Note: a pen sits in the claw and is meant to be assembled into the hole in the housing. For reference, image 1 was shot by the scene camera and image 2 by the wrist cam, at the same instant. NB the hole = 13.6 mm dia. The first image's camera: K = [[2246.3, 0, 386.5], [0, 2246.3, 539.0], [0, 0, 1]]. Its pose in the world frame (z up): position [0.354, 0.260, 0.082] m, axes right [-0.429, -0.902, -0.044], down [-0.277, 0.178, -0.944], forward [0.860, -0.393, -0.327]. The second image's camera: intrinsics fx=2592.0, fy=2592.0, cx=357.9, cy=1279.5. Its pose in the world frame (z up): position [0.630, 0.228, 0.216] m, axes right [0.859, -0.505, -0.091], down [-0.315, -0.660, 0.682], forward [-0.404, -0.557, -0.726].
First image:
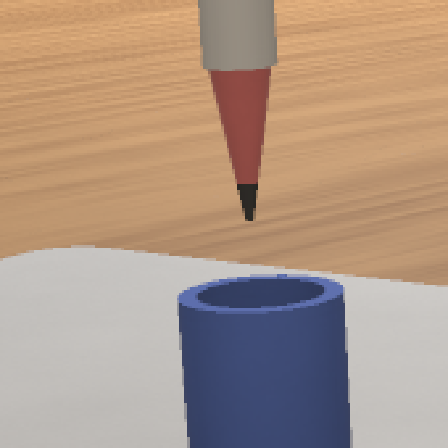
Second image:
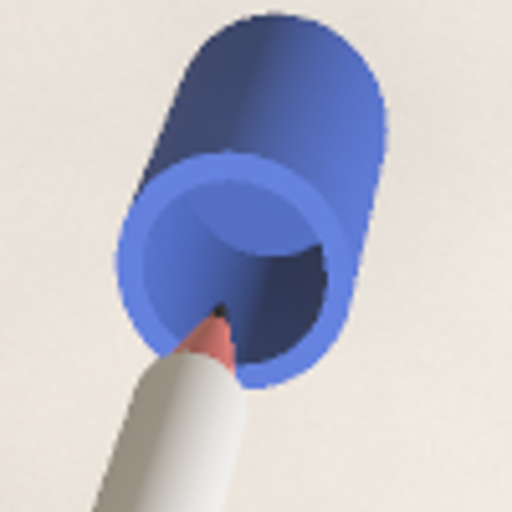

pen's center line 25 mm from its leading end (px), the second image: [170, 470]
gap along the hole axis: 7.6 mm
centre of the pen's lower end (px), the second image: [221, 308]
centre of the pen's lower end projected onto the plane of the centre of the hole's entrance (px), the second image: [234, 265]
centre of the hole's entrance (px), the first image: [260, 293]
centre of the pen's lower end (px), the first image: [249, 221]
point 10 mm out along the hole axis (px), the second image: [216, 332]
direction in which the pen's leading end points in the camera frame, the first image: [0.04, 0.94, 0.33]
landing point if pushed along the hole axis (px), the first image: [254, 293]
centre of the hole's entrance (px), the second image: [234, 274]
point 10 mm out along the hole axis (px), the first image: [254, 197]
